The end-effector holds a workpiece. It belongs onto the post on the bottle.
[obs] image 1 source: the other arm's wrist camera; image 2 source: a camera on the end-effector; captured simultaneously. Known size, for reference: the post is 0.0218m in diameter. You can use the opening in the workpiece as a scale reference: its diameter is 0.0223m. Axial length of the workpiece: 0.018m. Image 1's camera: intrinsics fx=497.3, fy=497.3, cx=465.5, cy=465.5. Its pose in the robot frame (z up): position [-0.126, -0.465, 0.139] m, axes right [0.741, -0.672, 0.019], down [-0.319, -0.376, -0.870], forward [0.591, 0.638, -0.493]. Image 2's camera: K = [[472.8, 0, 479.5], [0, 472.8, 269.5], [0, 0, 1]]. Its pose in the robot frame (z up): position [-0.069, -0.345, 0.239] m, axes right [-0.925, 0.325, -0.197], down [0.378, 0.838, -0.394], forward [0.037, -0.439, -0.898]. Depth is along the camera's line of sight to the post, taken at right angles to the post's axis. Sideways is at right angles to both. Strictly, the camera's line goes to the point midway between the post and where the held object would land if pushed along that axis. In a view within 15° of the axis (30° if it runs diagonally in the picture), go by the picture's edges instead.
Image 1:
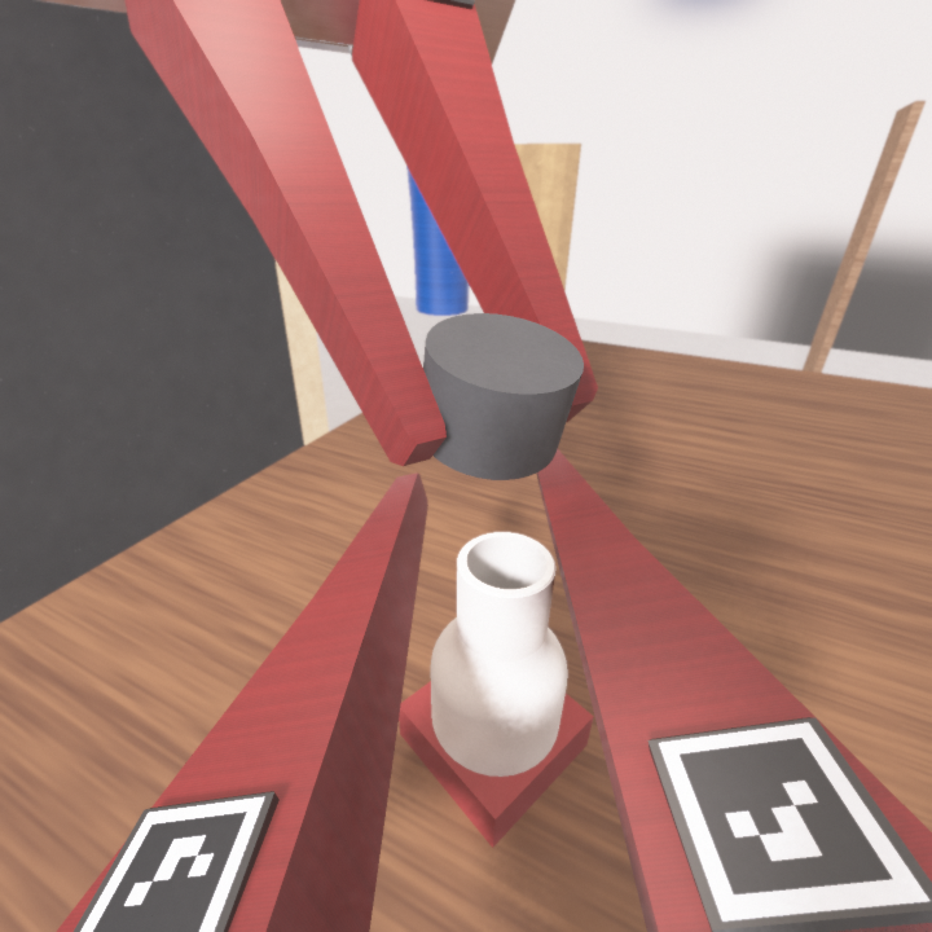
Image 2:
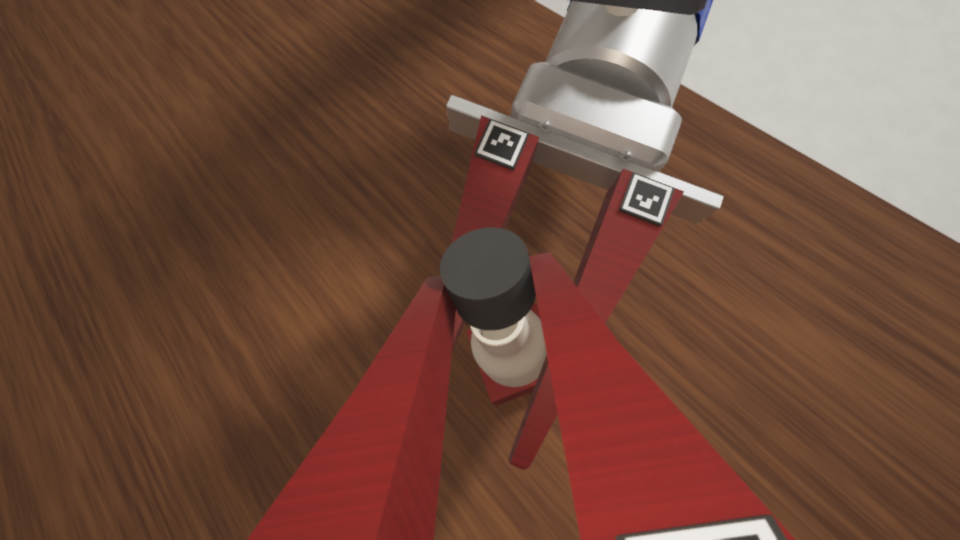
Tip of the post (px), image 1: (506, 561)
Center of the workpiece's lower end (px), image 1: (487, 433)
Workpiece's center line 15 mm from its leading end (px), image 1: (502, 364)
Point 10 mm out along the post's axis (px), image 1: (509, 524)
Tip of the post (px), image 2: (496, 318)
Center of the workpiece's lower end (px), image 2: (495, 295)
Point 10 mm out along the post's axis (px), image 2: (491, 309)
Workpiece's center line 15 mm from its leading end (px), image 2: (485, 267)
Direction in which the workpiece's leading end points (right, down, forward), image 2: [0.22, 0.59, 0.77]
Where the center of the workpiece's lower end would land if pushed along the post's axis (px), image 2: (508, 323)
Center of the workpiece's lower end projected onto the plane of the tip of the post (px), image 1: (482, 559)
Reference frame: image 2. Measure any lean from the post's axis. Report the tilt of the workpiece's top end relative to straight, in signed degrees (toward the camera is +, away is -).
-13°
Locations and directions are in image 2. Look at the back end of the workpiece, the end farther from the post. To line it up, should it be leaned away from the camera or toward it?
Toward it
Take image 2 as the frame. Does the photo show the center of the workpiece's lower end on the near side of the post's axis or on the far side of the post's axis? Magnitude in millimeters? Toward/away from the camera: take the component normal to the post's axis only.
Near side, 4.2 mm
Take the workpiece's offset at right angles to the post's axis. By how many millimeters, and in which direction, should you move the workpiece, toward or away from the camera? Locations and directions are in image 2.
4.2 mm away from the camera
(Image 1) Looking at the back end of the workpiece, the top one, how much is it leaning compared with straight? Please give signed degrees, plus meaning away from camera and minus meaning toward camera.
-11°
